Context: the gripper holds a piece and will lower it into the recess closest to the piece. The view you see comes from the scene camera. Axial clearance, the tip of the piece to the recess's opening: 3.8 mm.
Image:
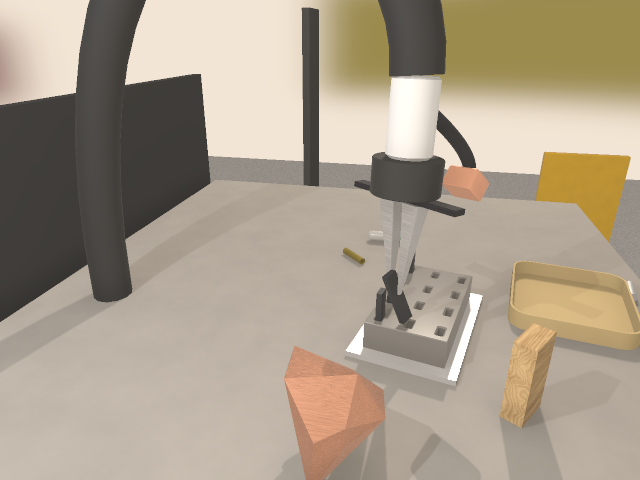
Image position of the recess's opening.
(409, 323)
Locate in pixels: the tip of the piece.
(405, 319)
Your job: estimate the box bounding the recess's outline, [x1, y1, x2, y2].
[404, 319, 414, 328]
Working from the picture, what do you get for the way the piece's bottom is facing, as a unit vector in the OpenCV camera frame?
[0.36, 0.85, 0.38]
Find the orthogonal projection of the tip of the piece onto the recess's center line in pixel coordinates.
(409, 320)
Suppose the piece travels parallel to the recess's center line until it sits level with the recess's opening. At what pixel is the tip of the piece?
(405, 322)
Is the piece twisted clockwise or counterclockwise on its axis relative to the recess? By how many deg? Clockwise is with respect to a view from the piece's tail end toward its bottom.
Can't tell exactly from this view: somewhere between 52.0° clockwise and 22.0° clockwise. I'd look again from closer, or from another side.
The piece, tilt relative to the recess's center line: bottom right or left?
Right
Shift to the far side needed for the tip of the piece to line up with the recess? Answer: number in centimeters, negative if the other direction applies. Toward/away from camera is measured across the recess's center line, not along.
-0.1
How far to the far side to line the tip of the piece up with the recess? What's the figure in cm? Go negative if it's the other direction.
-0.1
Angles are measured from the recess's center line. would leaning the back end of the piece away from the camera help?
yes
